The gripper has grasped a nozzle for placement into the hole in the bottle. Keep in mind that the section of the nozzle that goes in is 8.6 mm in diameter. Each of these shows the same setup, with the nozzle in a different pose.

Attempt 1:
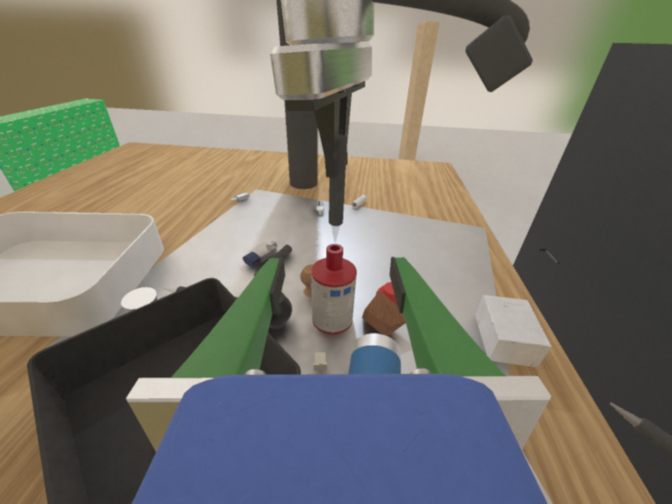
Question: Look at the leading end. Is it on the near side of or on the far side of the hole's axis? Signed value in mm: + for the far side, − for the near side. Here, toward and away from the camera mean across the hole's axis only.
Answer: 0.0

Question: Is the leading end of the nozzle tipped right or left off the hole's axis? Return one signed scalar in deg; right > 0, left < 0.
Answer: 0

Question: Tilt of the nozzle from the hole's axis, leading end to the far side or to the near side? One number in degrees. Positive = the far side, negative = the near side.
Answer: 0
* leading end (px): [335, 242]

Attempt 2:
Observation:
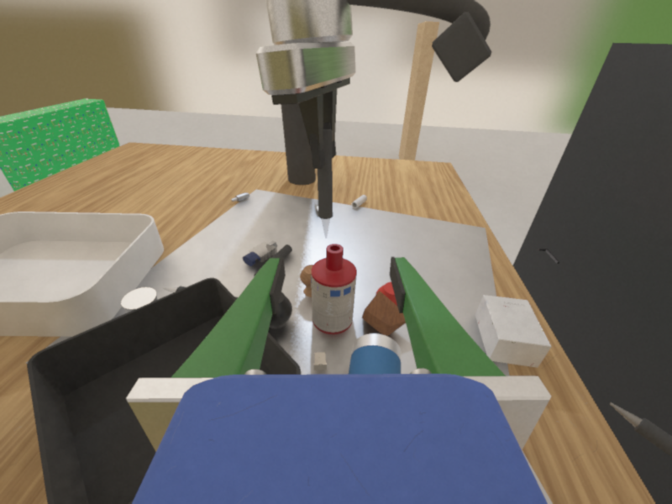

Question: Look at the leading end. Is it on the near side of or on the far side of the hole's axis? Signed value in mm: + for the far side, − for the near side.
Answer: 4.5

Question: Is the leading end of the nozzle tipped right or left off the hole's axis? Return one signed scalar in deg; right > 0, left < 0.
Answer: 2

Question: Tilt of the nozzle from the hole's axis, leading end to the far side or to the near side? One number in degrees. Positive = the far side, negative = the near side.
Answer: -13
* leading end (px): [326, 238]

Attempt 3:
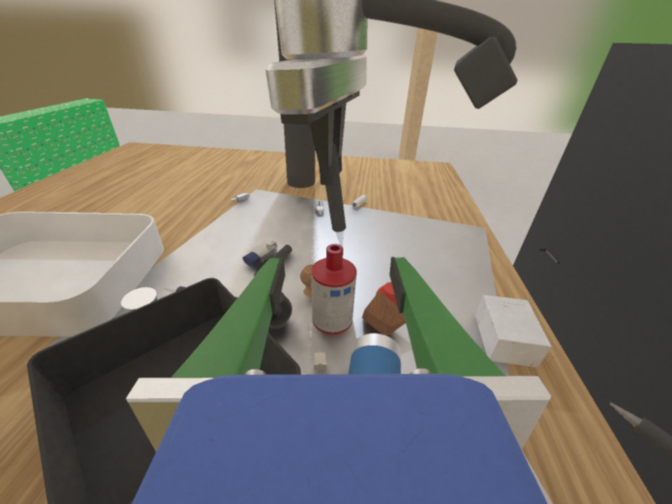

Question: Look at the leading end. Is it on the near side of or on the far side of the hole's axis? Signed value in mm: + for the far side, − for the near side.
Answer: 0.3

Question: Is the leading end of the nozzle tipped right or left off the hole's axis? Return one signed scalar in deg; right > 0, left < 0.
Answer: 9

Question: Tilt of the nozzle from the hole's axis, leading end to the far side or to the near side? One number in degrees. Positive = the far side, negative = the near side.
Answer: -2
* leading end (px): [341, 248]

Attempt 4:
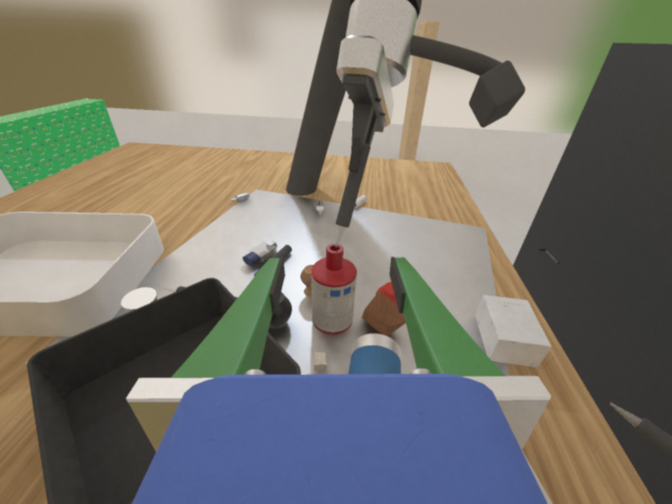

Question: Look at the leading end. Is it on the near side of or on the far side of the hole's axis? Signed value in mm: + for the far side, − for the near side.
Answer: -2.1

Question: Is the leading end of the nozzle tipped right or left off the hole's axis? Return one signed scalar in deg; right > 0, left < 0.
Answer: -13

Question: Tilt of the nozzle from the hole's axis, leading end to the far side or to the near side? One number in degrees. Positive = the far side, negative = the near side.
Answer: -27
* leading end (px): [336, 247]

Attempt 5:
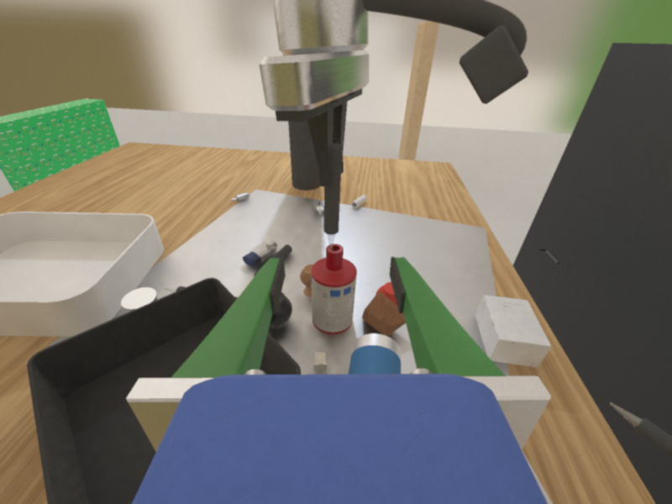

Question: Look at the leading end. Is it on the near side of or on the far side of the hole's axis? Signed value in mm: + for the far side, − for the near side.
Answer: -7.2

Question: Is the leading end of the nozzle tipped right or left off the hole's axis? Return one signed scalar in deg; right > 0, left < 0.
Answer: 0

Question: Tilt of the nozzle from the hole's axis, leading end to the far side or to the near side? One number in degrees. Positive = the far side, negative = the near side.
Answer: 0
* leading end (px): [330, 250]

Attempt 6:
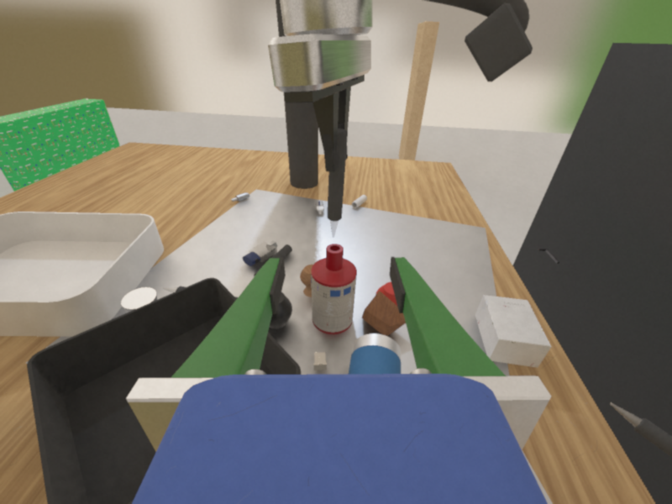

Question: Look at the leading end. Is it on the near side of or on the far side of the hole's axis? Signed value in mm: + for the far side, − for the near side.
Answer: 1.8

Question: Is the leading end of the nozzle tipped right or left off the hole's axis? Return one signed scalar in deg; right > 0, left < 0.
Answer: -1

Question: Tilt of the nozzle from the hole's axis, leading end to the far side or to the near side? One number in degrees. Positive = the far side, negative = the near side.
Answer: 0
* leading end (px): [333, 237]

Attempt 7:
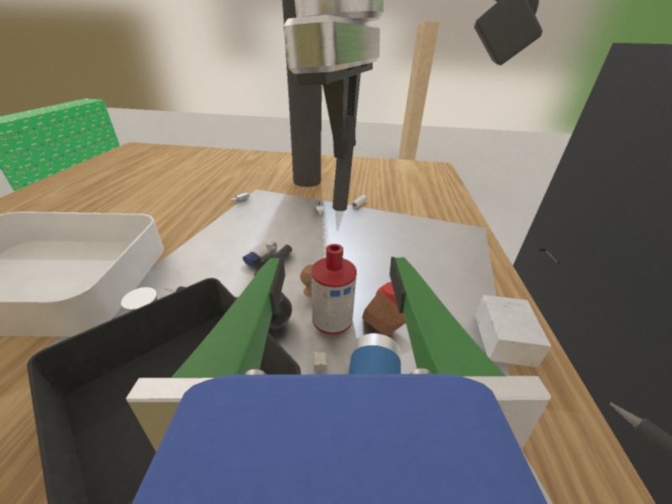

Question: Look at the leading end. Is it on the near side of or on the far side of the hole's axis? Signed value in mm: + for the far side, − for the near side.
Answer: -0.7

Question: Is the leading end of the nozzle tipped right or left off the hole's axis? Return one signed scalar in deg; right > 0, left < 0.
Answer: -3

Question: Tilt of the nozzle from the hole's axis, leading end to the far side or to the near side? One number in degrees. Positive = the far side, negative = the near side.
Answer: -9
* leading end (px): [337, 230]
